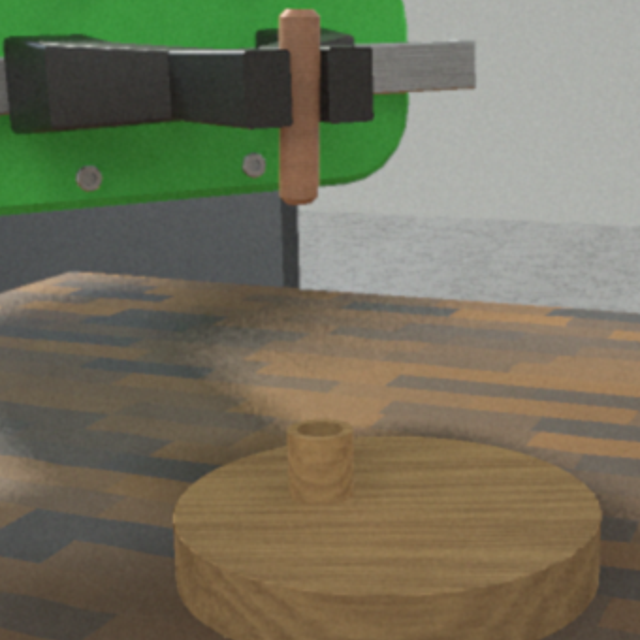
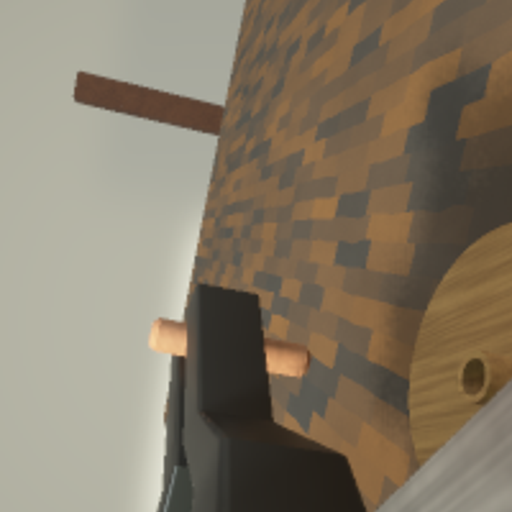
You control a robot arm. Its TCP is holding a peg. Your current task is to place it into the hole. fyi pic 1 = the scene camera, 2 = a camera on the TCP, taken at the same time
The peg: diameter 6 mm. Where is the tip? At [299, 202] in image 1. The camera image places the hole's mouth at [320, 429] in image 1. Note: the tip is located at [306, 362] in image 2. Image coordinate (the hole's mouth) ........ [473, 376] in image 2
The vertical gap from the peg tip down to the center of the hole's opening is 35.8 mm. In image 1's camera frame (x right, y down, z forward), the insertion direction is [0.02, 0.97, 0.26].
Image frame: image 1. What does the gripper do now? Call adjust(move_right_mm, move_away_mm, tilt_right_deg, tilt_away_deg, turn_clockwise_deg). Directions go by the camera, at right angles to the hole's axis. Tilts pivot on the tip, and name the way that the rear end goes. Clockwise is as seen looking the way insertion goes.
adjust(2.4, -3.7, -2, 1, 0)
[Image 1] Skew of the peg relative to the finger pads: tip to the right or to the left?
Left
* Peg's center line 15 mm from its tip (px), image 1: [299, 104]
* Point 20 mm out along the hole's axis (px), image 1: [317, 307]
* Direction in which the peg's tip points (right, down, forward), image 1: [-0.02, 0.96, 0.28]
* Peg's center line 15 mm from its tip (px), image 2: [227, 347]
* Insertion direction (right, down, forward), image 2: [0.97, 0.18, 0.17]
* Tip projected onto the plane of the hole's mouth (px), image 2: [481, 392]
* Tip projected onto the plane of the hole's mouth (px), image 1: [305, 422]
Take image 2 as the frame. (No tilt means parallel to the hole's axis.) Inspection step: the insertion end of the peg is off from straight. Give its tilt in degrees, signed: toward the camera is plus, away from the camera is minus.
2°
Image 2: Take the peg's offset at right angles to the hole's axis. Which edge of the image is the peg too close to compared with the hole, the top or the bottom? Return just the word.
bottom
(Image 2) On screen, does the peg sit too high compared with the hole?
No
